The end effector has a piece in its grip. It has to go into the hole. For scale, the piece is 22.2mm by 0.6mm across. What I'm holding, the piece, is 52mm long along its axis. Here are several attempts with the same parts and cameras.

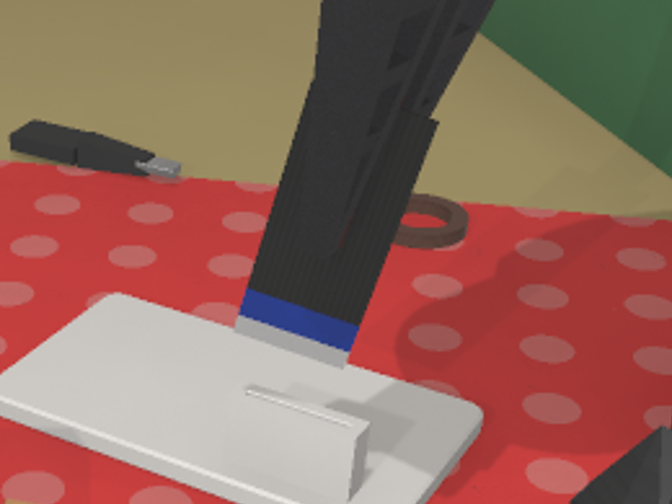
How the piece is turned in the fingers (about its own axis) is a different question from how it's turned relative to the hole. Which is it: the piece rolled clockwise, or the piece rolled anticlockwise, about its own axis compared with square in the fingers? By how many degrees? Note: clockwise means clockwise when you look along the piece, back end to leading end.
21 degrees anticlockwise
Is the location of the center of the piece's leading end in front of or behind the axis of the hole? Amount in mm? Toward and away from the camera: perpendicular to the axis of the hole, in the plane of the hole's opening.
2.1 mm in front
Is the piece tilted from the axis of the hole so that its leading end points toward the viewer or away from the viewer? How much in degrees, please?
4 degrees away
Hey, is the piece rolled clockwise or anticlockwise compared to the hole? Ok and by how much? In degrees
17 degrees anticlockwise

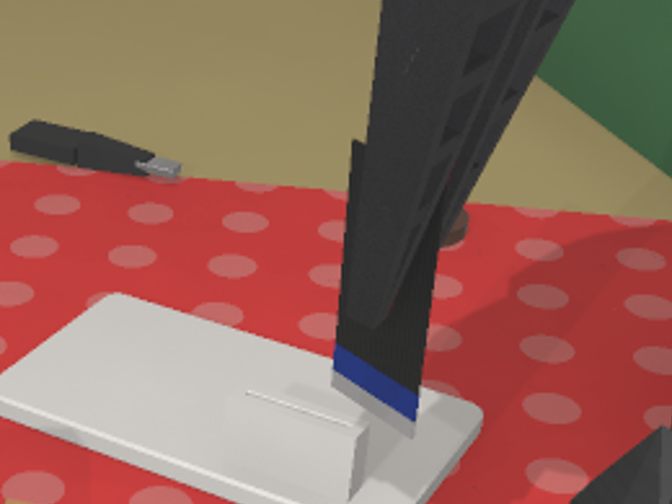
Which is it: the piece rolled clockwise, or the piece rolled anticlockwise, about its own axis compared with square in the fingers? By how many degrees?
19 degrees clockwise
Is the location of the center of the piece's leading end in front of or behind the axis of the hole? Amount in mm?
4.7 mm in front
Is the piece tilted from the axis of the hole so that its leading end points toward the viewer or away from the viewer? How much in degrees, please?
3 degrees away
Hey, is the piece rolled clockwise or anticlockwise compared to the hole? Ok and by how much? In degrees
22 degrees clockwise

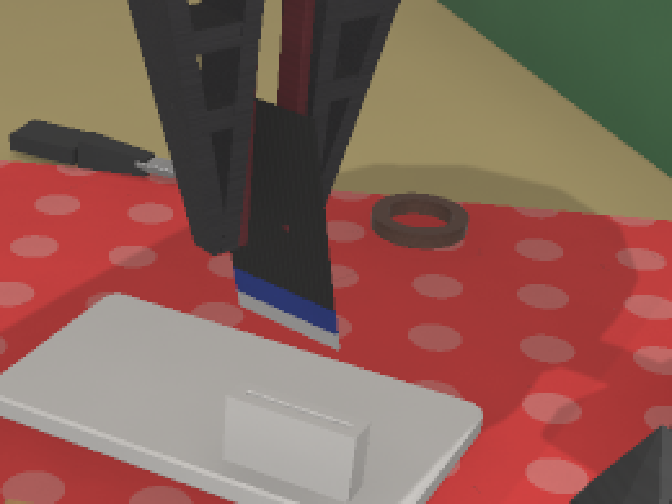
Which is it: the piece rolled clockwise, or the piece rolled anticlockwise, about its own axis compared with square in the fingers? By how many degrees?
16 degrees anticlockwise
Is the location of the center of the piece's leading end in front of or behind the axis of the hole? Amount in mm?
7.2 mm in front
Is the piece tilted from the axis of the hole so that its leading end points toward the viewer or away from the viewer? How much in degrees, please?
19 degrees away
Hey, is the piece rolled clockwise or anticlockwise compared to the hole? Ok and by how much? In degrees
9 degrees clockwise

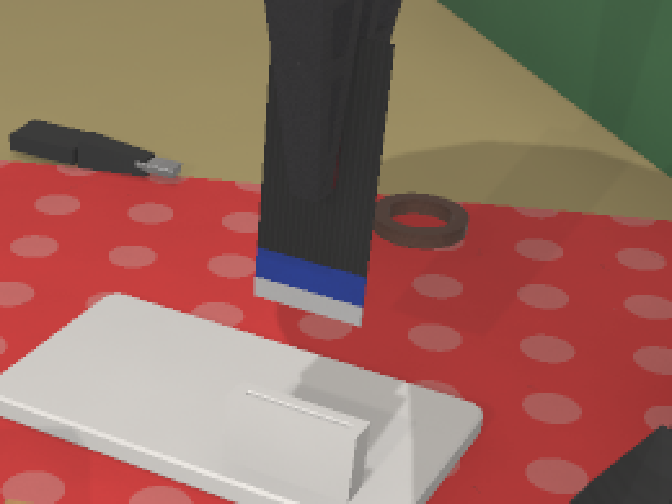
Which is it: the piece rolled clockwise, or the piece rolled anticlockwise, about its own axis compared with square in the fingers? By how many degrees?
0 degrees
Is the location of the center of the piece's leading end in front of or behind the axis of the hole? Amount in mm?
0.0 mm
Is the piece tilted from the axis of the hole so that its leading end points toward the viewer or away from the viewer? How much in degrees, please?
0 degrees
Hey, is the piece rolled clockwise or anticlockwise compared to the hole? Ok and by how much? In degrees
0 degrees

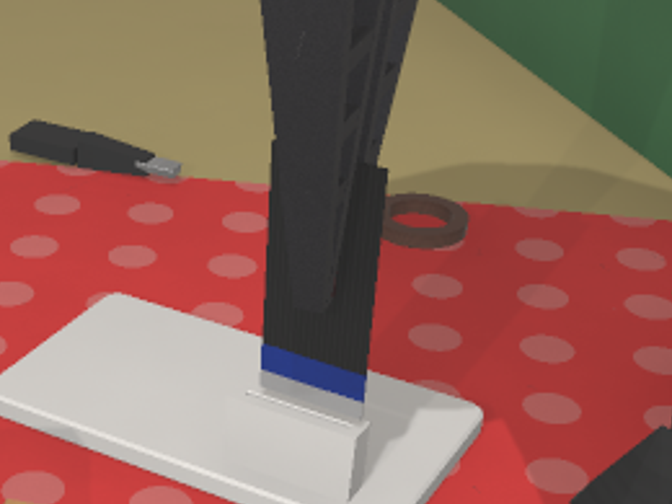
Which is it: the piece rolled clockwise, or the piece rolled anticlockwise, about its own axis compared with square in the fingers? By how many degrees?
8 degrees clockwise
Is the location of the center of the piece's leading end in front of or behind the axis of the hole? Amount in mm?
0.7 mm in front
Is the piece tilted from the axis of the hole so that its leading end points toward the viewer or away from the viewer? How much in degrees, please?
3 degrees away
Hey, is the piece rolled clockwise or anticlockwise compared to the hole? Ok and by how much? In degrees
1 degree clockwise

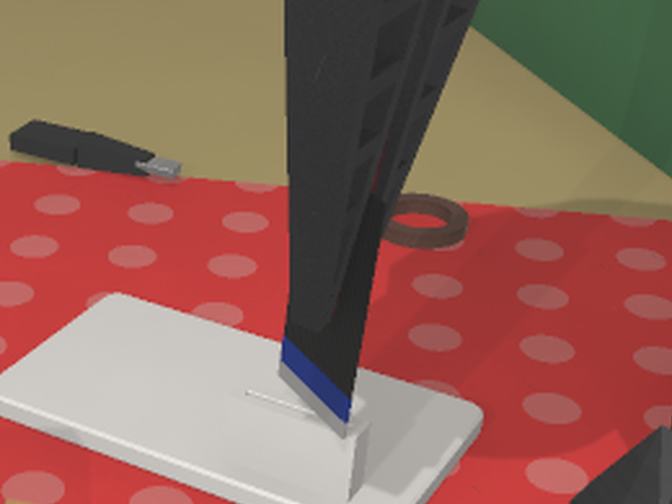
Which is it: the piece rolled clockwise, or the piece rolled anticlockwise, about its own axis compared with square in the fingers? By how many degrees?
28 degrees clockwise
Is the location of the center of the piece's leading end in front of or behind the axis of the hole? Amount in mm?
1.0 mm in front
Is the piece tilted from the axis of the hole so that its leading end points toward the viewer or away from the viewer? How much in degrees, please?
7 degrees away
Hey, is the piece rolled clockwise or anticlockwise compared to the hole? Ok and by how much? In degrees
28 degrees clockwise

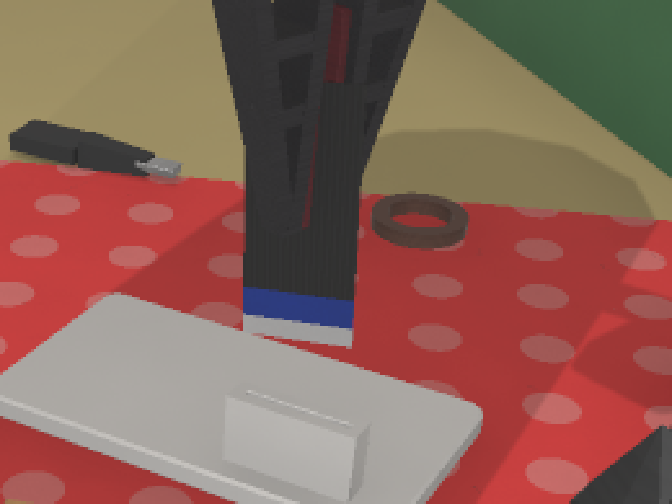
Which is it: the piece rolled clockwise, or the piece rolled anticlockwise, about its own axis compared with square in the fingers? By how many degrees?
32 degrees anticlockwise
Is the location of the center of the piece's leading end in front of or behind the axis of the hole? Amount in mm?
10.2 mm behind
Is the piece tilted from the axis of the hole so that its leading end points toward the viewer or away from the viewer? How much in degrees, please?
1 degree toward
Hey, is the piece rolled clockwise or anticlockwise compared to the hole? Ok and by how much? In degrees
12 degrees anticlockwise
